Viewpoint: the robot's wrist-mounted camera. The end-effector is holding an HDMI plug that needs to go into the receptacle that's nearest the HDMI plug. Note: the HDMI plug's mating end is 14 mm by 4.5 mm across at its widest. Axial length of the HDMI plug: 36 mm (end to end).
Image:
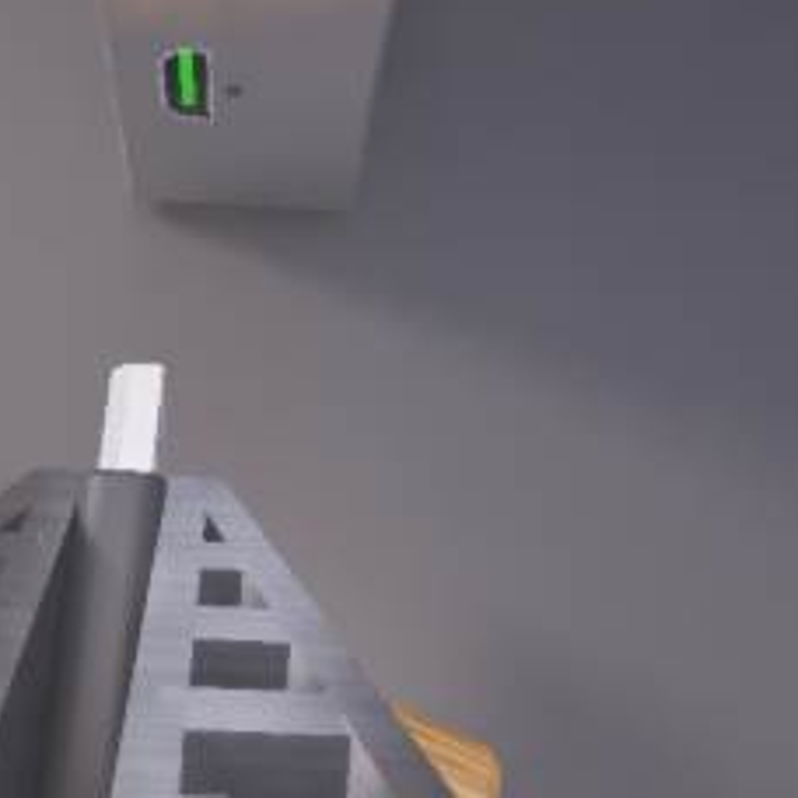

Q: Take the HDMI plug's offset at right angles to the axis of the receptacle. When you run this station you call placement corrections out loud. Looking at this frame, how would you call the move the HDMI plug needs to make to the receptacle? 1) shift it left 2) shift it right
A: 2

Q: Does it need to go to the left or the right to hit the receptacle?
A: right

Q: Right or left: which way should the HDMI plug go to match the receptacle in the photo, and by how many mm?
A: Right, 1 mm
